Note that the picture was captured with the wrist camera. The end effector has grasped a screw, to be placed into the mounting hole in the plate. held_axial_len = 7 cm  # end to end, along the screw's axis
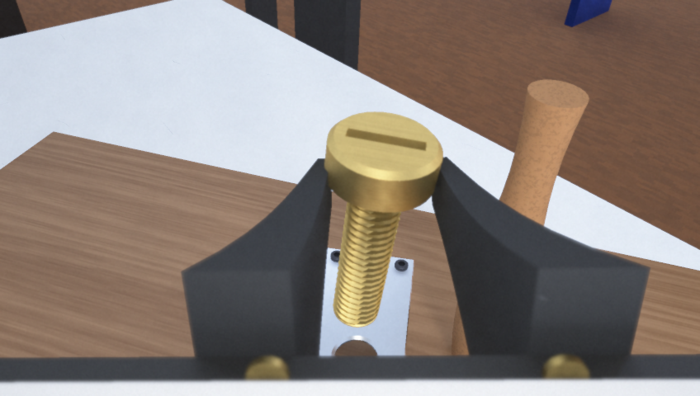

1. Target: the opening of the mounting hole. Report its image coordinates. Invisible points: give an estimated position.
(356, 356)
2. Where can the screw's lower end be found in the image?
(355, 309)
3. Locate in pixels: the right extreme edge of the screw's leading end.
(376, 311)
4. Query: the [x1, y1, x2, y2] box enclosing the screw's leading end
[334, 292, 376, 326]
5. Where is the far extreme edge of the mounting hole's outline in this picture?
(357, 338)
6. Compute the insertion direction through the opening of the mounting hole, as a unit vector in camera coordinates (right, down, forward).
[-0.03, 0.77, 0.63]
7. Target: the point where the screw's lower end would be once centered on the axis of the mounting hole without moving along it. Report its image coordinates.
(359, 310)
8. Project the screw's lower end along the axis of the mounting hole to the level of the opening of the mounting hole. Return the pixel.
(352, 355)
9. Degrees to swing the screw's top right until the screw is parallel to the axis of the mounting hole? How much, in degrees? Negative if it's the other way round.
-4
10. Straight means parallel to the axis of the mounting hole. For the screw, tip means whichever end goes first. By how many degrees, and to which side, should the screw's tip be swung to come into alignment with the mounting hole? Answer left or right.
4 degrees, right
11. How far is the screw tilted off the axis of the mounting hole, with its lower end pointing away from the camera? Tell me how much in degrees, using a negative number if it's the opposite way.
0
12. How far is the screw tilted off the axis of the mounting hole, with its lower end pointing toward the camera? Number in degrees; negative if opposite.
0
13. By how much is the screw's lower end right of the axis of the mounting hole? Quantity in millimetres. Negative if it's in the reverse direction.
-1.4
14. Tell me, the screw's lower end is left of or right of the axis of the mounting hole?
left
